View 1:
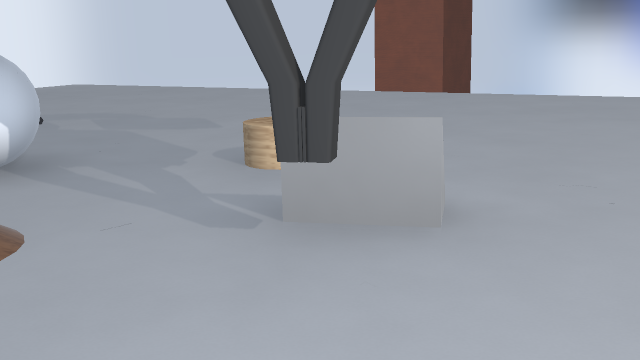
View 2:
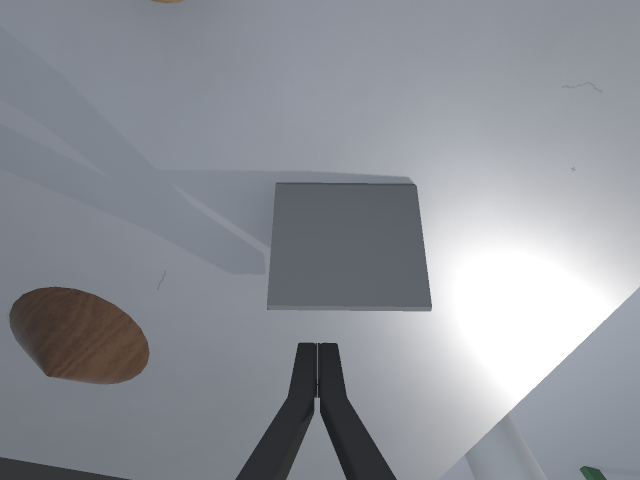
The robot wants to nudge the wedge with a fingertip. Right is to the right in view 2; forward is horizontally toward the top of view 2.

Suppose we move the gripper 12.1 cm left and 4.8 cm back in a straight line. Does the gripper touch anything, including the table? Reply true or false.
false
